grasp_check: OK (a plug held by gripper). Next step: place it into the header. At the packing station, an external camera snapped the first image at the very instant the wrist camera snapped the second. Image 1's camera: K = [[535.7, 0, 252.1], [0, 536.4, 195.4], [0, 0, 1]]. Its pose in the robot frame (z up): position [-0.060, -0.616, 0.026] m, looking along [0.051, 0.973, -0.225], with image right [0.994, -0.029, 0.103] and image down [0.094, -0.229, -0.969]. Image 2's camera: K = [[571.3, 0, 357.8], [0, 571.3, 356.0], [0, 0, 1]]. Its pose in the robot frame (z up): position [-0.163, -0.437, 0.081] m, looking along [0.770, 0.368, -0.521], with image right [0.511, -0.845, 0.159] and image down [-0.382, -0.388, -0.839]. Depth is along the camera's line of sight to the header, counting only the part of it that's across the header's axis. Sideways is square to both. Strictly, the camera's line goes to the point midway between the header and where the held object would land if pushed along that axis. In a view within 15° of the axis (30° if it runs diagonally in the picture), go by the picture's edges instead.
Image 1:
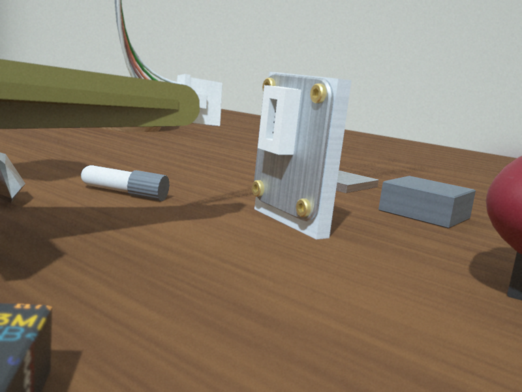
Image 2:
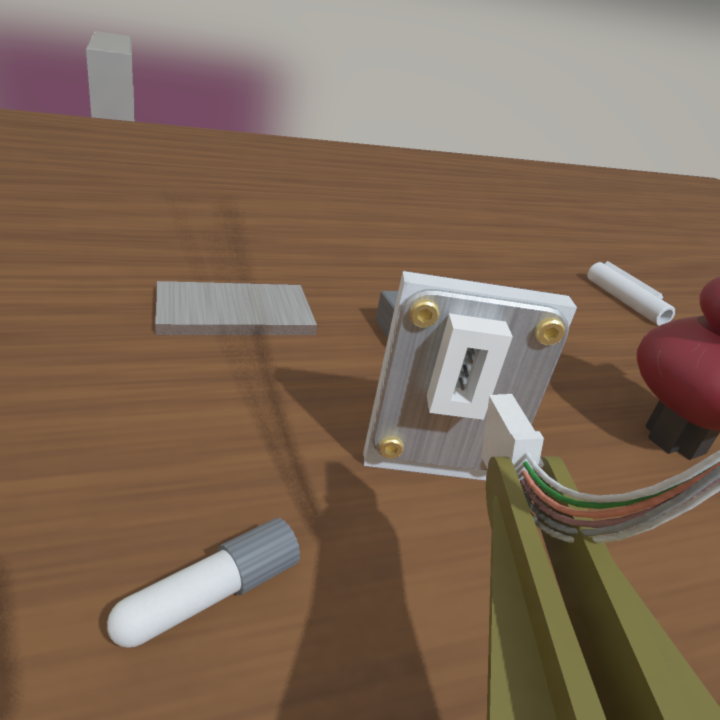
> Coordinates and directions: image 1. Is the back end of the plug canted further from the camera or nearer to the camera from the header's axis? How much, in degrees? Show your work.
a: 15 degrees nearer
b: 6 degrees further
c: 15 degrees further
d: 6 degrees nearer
If it were straight, the plug would be seen about 61° from end-on
It's seen about 55° from end-on
Its back end leans 61 - 55 = 6° nearer to the camera, so its leading end points further from the camera
Final answer: d
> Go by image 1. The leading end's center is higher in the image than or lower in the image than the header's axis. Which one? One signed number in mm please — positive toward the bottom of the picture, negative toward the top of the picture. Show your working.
Leading end at (217, 104), header at (271, 119)
Gap along the axis ≈ 23.9 mm
Pushed straight in, it lands at (272, 108)
Its miss has a component of 11.2 px toward the top of the picture
Scale that way ≈ 2.66 px/mm
Offset = 11.2 / 2.66 = 4.2 mm
Final answer: -4.2
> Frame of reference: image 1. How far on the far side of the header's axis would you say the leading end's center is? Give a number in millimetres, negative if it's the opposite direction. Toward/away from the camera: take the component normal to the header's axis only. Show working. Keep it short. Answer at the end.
Image 1: leading end at (217, 104), header at (271, 119)
Image 2: leading end at (495, 425), header at (469, 376)
Let g be the gap along the axis, d the offset away from image 1's camera, and s the offset downward in image 1
s ≈ -4.2 mm
In image 1 it looks 19.2 mm out along the axis: 0.82 g + 0.58 d + 0.01 s = 19.2
In image 2 it looks 2.3 mm across the axis (right is positive): -0.92 d - 0.4 s = 2.3
Solving: g = 23.9 mm, d = -0.7 mm
Final answer: -0.7
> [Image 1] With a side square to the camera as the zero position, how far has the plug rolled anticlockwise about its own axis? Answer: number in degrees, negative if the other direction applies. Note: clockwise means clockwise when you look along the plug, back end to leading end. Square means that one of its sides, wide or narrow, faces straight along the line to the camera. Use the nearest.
7
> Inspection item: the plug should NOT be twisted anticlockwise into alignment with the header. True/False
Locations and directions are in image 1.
True
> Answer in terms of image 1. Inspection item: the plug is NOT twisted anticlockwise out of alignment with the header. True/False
False
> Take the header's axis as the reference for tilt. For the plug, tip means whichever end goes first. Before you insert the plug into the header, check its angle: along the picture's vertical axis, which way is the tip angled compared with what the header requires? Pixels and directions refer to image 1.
Down
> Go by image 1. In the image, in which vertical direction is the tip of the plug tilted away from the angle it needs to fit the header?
Down
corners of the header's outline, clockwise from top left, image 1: (269, 98), (277, 99), (272, 140), (265, 138)
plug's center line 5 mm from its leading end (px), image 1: (206, 103)
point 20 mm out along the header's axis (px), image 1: (225, 117)
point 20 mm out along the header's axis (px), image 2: (484, 428)
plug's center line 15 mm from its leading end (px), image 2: (521, 474)
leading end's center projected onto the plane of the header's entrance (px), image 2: (475, 361)
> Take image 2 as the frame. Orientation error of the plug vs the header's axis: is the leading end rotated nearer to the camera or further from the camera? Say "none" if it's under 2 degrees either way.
none
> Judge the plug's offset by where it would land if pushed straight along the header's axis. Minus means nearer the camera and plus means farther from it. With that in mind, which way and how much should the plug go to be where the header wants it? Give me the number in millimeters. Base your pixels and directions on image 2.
+3.6 mm
